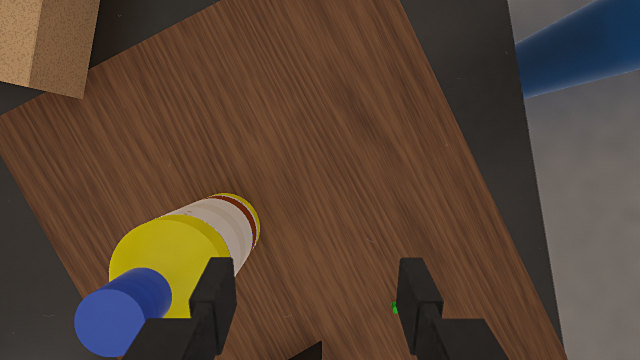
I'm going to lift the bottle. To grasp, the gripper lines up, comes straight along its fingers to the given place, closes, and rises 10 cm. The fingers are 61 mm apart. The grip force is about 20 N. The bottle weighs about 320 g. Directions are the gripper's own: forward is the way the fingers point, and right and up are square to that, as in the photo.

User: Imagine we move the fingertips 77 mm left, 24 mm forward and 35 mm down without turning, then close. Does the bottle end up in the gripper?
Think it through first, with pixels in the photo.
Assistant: Open fingertips: (85, 313) and (216, 313)
Their height above the table: 159 mm
Way in: clear.
The fingers overlap it by 26 mm from their tips.
Width at the pads: 27 mm
Once gripped, the pads press on it head-on.
Weight: about 320 g
Center of mass: (197, 250)
The pads can hold that.
Answer: Yes
